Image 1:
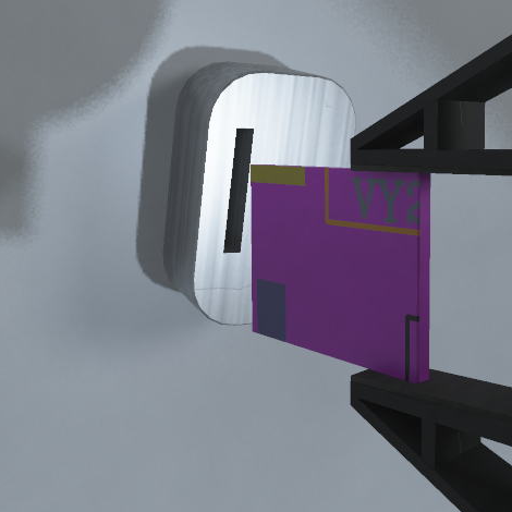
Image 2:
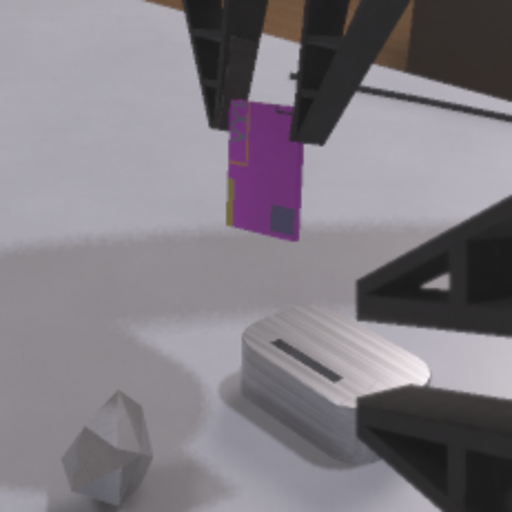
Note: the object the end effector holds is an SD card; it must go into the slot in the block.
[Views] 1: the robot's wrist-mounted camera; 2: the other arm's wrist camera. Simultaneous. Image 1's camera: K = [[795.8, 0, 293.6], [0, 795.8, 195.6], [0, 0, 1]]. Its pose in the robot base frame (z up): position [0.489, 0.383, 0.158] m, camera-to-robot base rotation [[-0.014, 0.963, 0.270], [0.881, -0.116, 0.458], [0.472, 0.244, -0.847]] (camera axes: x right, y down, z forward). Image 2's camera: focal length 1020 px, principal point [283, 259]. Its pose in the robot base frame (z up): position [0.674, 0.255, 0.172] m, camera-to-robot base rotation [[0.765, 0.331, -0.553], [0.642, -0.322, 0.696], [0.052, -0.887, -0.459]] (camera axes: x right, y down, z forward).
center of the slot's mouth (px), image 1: [238, 191]
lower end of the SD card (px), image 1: [256, 247]
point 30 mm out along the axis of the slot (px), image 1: [311, 234]
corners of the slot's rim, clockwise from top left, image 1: [236, 127], [254, 128], [240, 252], [223, 253]
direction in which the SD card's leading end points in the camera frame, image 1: [-0.63, -0.06, 0.78]
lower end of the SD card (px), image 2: [261, 233]
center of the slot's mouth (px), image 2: [305, 360]
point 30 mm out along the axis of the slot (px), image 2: [313, 264]
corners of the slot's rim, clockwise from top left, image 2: [269, 342], [279, 338], [344, 378], [334, 383]
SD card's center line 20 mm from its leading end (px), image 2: [264, 153]
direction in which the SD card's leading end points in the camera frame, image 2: [-0.05, 0.97, 0.22]
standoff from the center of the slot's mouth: 43 mm
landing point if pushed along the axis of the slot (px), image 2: [254, 378]
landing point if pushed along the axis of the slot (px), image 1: [158, 179]
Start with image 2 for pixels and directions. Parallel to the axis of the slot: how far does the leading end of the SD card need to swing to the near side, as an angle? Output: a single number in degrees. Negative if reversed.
-15
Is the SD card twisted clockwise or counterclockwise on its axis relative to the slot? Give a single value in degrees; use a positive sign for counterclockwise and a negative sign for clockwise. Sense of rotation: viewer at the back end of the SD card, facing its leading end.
2
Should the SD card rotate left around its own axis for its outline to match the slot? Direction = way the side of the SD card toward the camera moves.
yes
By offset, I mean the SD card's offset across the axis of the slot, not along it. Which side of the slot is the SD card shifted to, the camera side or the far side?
The camera side, 10 mm.
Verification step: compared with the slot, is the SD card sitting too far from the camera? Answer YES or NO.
NO
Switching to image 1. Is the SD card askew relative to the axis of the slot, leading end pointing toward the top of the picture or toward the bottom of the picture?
down
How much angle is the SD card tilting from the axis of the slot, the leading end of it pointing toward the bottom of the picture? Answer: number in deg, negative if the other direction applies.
9
